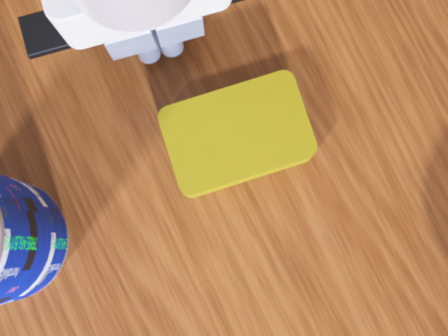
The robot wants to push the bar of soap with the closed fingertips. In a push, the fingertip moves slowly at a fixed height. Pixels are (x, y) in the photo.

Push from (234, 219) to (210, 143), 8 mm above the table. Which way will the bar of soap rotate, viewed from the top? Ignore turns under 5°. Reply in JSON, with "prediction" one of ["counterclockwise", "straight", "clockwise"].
{"prediction": "clockwise"}
